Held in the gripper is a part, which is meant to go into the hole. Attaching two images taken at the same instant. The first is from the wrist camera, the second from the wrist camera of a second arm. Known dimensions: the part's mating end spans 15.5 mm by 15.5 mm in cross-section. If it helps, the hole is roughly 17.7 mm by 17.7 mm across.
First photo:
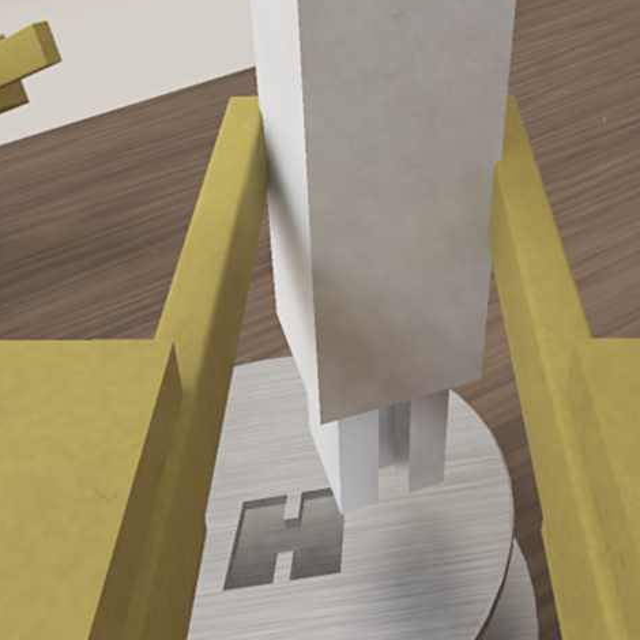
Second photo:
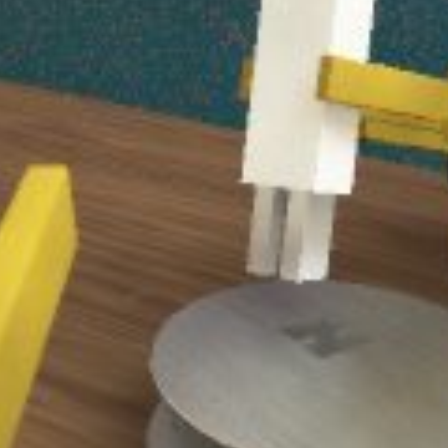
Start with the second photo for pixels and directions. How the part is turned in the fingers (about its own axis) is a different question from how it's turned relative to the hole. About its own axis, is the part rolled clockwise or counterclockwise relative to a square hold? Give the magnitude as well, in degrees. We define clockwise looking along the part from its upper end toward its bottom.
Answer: counterclockwise, 20 degrees
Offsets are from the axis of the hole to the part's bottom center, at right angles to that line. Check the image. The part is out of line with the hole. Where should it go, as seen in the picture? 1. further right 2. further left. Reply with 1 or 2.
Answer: 1
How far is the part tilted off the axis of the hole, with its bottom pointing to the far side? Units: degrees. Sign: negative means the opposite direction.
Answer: -17
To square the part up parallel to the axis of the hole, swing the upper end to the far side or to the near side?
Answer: near side
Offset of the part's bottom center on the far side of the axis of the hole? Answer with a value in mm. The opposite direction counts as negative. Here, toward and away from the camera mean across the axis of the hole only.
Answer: 11
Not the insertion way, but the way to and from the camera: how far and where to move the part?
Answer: 11 mm closer to the camera
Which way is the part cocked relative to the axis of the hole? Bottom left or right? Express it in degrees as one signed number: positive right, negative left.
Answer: -1
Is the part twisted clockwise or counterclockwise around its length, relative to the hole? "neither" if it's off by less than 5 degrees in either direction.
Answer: counterclockwise
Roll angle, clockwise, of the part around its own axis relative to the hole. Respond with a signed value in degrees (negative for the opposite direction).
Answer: -20
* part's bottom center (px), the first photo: (374, 457)
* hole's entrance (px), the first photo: (288, 534)
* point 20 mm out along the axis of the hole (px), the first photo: (254, 428)
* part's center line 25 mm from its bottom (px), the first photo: (374, 334)
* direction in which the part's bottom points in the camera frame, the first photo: [0.01, 0.85, 0.52]
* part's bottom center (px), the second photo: (286, 275)
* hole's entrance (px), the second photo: (325, 335)
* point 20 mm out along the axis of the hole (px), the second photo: (333, 264)
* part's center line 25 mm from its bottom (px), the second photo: (297, 181)
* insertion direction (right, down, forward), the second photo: [-0.08, 0.93, 0.36]
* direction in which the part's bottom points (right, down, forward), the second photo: [-0.11, 0.99, 0.06]
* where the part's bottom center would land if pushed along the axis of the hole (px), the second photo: (283, 311)
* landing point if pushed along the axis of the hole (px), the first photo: (389, 513)
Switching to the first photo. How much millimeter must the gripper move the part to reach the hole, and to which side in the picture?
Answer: 16 mm to the left
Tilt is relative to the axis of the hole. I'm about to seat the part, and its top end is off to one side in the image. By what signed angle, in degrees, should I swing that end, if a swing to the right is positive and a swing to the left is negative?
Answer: -9°
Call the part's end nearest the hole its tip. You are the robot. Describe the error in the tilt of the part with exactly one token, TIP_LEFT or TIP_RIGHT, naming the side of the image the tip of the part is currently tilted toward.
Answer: TIP_LEFT
